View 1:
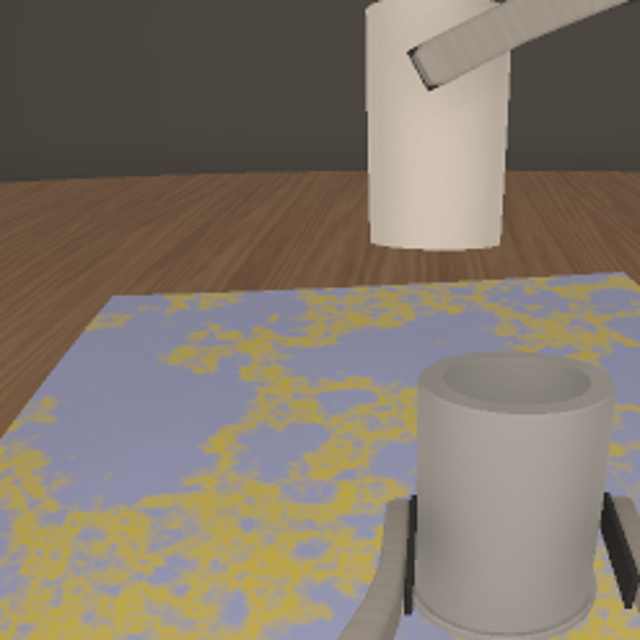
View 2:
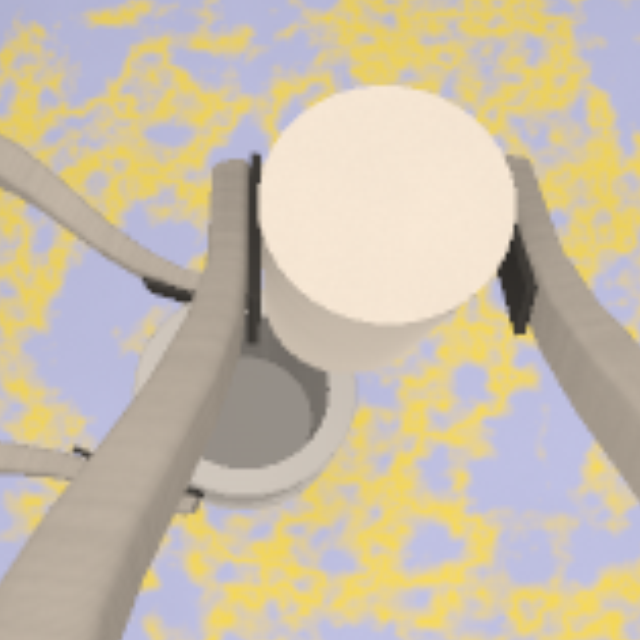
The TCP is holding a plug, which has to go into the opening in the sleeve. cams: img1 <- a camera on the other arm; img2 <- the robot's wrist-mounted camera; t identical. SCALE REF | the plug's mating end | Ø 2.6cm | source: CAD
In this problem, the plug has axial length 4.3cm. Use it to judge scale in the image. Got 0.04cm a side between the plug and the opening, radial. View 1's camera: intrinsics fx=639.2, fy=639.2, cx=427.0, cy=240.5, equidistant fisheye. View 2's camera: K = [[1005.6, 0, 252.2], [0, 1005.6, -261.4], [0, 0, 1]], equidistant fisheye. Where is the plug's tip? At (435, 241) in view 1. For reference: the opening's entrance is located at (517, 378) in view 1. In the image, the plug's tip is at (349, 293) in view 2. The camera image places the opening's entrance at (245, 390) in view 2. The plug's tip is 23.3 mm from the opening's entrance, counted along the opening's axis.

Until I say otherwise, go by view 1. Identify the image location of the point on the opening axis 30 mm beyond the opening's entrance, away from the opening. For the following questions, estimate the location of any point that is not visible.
(524, 211)

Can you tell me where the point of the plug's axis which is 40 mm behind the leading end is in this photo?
(438, 29)

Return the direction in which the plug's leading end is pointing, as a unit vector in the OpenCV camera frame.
[-0.02, 0.99, 0.11]

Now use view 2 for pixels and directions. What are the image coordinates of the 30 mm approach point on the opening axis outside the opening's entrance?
(246, 361)

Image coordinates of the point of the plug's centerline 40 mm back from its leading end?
(385, 209)

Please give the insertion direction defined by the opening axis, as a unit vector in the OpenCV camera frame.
[-0.01, 0.71, 0.71]

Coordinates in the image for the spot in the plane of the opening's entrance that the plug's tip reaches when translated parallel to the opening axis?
(335, 325)

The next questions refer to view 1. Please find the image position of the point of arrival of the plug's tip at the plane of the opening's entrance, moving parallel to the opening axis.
(433, 360)

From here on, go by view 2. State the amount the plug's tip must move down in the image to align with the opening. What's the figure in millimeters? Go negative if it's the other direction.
11

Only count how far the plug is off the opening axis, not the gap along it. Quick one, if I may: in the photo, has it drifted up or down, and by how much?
Up, 11 mm

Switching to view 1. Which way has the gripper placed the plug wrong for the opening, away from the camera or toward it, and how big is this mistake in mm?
Away from the camera, 9 mm.

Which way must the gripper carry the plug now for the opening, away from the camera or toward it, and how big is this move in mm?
Toward the camera, 9 mm.
